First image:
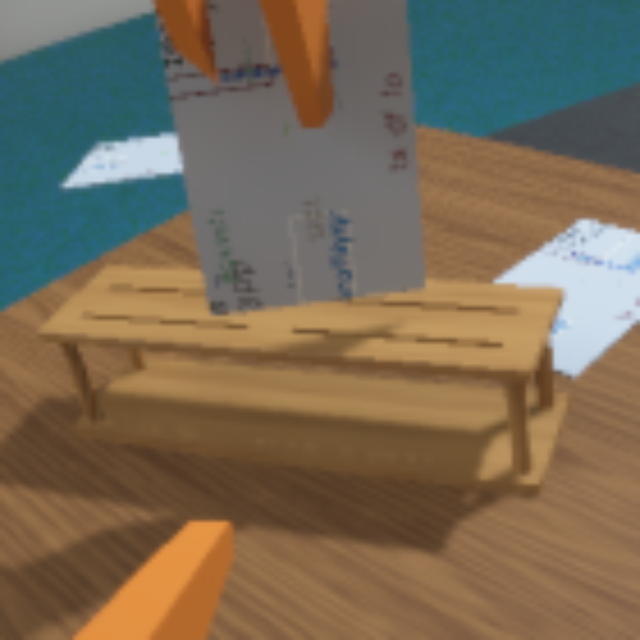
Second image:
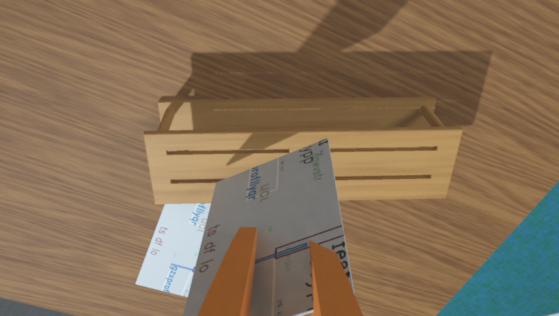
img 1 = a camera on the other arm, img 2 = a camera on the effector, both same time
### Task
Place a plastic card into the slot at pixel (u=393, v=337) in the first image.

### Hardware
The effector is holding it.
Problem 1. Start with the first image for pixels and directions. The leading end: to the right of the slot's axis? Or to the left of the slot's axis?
Left
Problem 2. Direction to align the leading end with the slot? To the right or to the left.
Right
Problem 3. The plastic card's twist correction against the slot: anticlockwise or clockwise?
The twist correction is clockwise.
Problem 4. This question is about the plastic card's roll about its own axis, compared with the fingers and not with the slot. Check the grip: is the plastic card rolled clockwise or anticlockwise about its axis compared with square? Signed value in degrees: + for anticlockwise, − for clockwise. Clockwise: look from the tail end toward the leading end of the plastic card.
26
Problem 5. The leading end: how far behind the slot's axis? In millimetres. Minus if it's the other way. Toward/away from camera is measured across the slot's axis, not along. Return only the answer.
9
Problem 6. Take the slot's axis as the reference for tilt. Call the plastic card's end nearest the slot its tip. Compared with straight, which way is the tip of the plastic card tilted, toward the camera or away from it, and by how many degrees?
Away from the camera, 2°
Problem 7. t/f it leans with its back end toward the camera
true
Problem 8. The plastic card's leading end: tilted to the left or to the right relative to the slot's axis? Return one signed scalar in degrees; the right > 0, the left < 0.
-3
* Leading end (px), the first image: (318, 302)
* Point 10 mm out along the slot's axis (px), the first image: (387, 302)
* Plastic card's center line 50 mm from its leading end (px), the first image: (293, 112)
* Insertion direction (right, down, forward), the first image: [0.11, 0.82, 0.56]
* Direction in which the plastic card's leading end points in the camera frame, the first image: [0.04, 0.82, 0.57]
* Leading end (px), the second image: (270, 161)
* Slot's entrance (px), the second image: (228, 151)
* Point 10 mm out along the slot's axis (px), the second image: (227, 163)
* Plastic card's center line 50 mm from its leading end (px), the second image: (265, 237)
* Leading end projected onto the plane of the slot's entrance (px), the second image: (269, 151)
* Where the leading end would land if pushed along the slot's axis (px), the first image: (324, 332)
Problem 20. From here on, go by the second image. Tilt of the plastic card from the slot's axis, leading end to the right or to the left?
Right
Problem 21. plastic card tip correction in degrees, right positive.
-4
